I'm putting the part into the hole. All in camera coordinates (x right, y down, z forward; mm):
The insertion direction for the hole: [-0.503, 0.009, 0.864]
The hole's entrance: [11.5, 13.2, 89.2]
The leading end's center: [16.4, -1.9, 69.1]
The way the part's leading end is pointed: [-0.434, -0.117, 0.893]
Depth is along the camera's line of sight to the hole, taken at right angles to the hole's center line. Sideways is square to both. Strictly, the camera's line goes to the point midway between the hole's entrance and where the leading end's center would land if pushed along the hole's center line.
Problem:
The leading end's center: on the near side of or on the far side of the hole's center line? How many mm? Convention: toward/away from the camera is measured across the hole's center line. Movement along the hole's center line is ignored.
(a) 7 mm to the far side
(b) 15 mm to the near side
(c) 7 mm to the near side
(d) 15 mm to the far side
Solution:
c
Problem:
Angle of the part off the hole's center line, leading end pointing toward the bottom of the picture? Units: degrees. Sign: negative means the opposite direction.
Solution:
-7.6
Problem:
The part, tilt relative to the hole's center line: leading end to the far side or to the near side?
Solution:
far side
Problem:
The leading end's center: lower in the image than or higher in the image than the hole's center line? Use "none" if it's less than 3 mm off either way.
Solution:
higher
